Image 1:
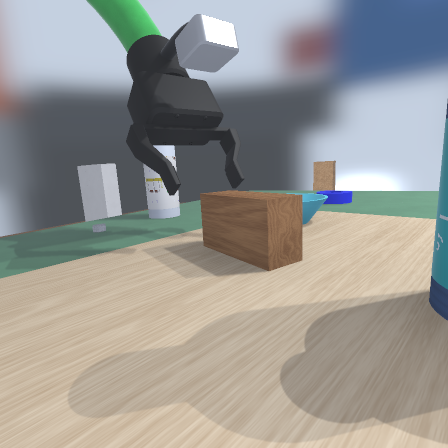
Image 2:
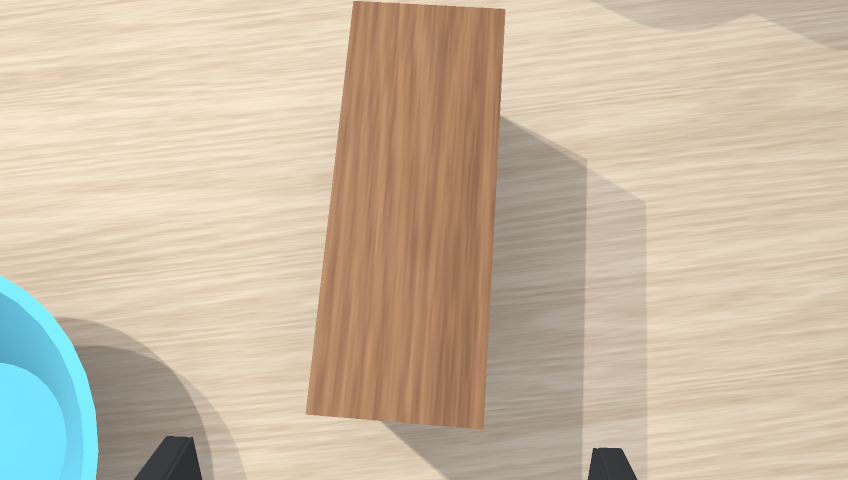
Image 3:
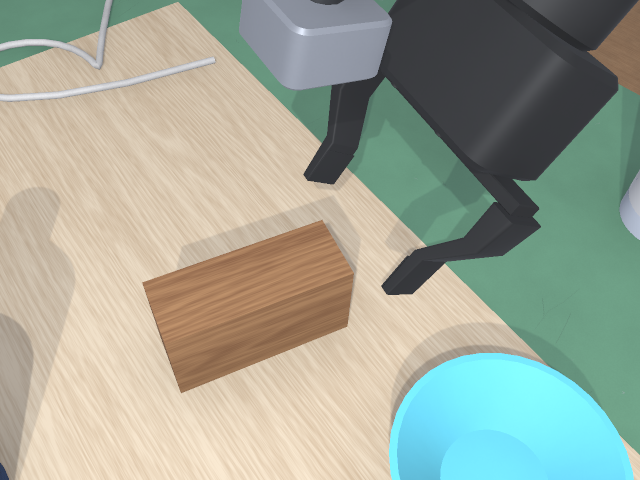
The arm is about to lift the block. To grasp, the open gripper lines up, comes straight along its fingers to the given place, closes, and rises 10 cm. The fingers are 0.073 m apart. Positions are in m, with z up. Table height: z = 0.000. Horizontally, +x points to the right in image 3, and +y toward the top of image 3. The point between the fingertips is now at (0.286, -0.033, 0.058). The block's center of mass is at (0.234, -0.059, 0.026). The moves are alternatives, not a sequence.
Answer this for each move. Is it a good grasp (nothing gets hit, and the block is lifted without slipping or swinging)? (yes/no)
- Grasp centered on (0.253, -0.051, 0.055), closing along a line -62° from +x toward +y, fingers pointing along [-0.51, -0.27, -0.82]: yes
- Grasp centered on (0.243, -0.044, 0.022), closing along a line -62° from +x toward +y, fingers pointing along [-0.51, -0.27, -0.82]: yes
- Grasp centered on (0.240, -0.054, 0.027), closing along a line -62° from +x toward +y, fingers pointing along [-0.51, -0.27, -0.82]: yes
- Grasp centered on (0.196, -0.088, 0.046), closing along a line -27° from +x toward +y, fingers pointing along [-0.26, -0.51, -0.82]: no
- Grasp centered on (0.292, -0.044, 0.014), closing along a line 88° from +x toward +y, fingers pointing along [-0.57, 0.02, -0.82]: no
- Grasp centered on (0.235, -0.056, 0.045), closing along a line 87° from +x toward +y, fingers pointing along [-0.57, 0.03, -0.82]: yes
